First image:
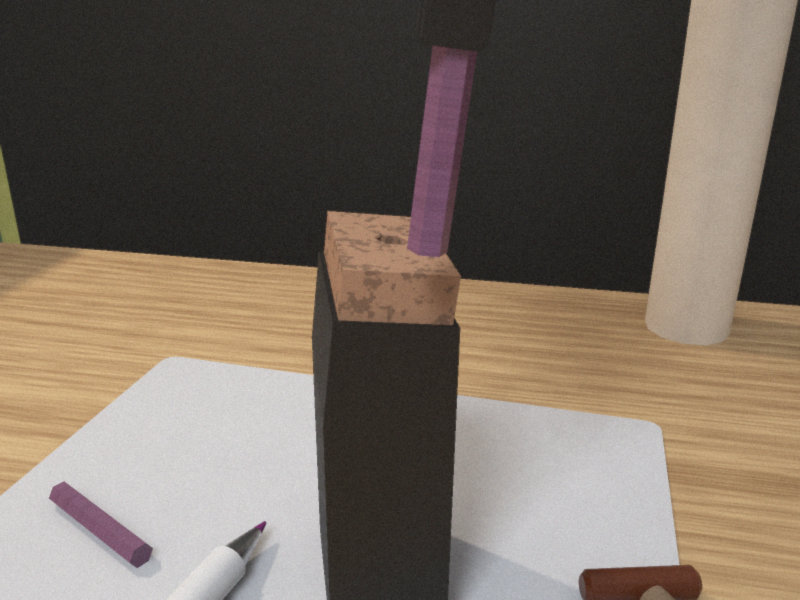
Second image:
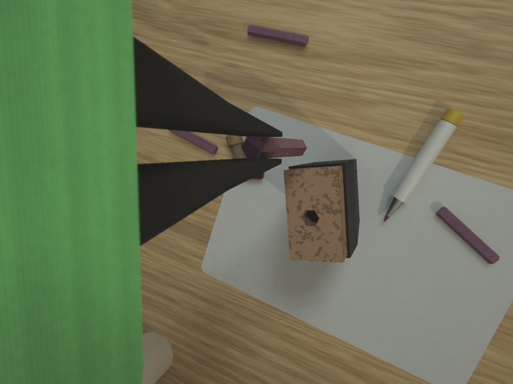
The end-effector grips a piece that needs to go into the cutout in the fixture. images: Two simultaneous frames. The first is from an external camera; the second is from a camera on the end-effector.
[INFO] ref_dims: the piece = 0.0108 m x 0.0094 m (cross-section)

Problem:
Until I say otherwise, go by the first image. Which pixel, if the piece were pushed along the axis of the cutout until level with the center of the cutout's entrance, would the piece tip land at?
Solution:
(421, 290)
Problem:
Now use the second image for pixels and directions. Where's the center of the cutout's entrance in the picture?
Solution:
(309, 218)
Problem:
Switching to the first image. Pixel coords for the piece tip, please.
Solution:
(427, 250)
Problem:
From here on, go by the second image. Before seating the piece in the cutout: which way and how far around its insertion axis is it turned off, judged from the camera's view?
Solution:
clockwise 6°
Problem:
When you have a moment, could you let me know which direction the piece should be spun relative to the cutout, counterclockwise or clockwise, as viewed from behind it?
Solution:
Counterclockwise
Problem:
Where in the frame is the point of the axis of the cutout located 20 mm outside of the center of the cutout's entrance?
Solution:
(300, 224)
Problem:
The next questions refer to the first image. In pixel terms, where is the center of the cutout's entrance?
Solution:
(392, 238)
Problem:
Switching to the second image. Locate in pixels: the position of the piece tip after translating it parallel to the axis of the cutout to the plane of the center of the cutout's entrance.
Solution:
(303, 147)
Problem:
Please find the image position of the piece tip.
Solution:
(298, 147)
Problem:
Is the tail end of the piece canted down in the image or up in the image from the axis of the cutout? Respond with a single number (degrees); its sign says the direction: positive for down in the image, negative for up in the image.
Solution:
0
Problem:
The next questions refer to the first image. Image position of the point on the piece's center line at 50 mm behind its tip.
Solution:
(454, 53)
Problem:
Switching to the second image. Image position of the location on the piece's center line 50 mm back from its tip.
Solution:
(265, 147)
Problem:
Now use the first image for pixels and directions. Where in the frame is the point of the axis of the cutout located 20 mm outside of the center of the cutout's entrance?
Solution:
(399, 178)
